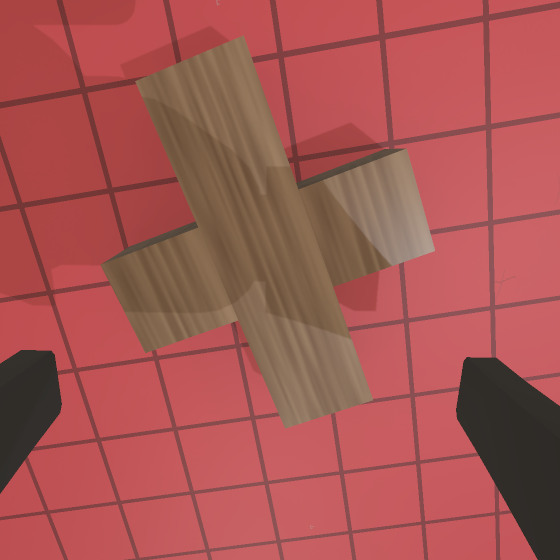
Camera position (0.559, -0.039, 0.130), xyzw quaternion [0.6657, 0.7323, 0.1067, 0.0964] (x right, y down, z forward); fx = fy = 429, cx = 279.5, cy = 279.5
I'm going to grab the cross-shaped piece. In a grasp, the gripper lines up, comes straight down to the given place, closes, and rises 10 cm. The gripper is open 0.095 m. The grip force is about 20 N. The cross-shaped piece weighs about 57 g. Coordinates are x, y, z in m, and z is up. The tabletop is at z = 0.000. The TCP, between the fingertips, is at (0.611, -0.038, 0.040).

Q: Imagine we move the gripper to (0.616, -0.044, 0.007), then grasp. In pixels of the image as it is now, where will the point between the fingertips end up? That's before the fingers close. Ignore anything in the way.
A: (245, 341)

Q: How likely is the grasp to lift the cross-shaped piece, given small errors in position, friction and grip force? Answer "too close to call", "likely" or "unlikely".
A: too close to call

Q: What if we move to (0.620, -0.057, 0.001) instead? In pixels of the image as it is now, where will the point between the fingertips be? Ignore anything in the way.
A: (207, 339)

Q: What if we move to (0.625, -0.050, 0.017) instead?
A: (221, 379)

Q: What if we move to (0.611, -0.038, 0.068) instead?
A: (252, 463)

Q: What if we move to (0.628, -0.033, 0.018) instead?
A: (276, 395)

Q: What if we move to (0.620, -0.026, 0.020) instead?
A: (302, 376)

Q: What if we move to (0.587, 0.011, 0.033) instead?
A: (473, 294)

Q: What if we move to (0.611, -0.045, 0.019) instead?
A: (240, 343)
